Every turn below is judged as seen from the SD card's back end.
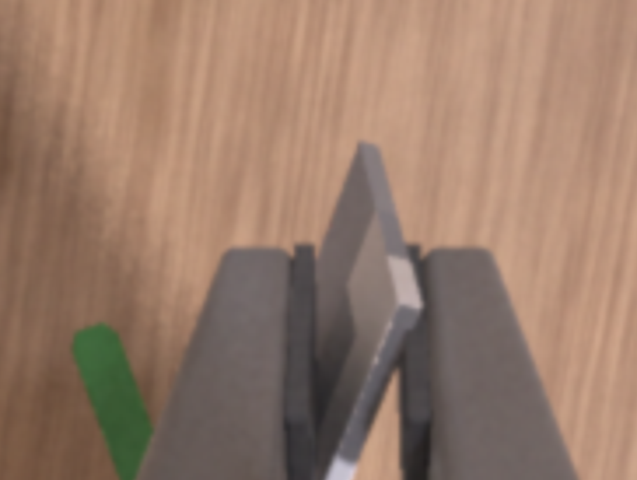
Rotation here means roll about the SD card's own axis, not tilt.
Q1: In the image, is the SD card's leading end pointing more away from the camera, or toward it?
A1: away
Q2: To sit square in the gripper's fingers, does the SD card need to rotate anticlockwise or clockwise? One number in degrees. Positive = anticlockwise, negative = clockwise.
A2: 19
